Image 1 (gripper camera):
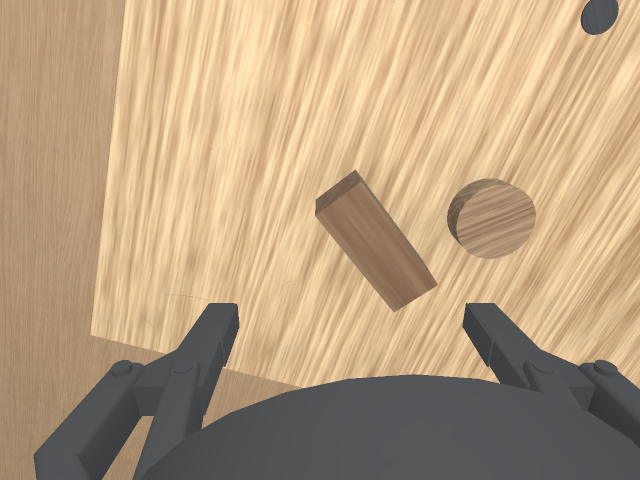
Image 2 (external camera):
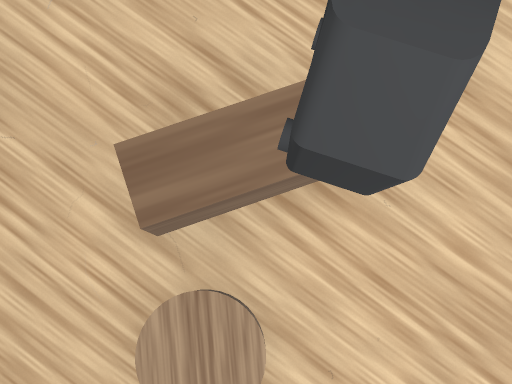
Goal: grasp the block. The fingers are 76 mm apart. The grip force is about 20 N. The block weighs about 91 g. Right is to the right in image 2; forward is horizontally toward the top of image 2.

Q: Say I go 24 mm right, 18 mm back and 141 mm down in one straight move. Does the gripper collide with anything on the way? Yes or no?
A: No
